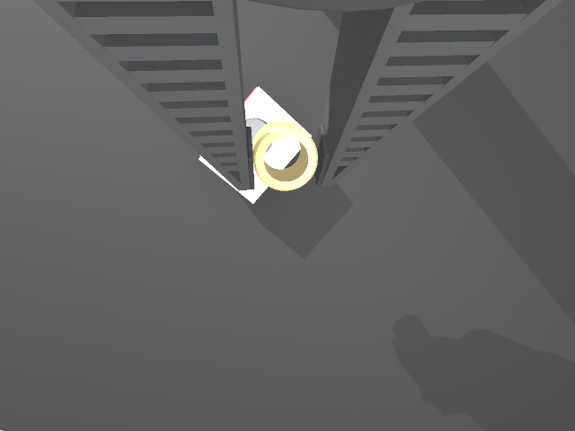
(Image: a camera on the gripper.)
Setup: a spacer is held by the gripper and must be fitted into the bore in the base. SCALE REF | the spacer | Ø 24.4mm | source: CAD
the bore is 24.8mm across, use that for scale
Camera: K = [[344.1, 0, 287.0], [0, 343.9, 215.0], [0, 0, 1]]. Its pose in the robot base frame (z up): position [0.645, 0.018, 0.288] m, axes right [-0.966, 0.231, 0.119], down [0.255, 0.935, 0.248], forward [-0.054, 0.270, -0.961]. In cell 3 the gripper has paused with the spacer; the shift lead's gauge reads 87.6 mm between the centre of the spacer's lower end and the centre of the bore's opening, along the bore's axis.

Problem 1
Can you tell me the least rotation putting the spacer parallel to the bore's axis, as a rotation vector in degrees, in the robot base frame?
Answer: [7, -2, 0]
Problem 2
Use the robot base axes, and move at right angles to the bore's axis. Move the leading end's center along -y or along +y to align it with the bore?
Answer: -y
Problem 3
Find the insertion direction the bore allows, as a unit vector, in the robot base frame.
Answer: [0.00, 0.00, -1.00]
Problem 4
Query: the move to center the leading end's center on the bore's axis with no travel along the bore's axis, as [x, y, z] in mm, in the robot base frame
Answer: [7.7, -4.7, 0.0]
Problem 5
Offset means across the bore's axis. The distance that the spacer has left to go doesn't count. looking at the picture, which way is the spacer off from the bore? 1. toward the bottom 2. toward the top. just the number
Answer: 1
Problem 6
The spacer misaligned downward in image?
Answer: Yes
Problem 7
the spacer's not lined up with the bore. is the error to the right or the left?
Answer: to the right
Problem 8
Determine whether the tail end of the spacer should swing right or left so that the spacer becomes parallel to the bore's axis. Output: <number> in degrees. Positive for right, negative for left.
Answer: 0
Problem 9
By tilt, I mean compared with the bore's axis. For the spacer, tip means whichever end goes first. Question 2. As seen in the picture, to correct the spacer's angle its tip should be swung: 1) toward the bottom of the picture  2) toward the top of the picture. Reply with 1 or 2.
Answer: 1
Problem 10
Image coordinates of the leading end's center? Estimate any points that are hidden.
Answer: (280, 149)
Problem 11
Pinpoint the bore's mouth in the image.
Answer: (254, 137)
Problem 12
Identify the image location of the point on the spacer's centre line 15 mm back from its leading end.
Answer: (284, 157)
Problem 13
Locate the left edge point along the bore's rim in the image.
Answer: (236, 137)
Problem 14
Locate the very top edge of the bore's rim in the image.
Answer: (254, 117)
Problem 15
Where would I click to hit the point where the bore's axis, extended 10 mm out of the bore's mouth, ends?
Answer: (255, 137)
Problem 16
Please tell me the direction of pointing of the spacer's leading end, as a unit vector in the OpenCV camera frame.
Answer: [-0.12, -0.37, 0.92]
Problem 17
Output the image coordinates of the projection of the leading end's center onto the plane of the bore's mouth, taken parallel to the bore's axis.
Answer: (267, 141)
